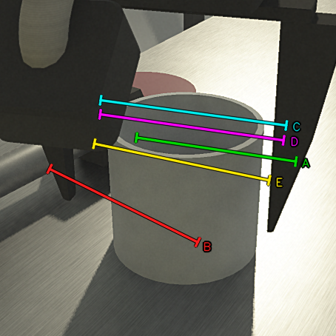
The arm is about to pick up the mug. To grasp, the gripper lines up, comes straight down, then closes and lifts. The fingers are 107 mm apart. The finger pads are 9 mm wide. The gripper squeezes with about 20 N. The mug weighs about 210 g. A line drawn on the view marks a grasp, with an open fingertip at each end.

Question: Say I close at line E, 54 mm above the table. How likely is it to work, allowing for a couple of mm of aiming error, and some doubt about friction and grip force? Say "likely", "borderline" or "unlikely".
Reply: likely
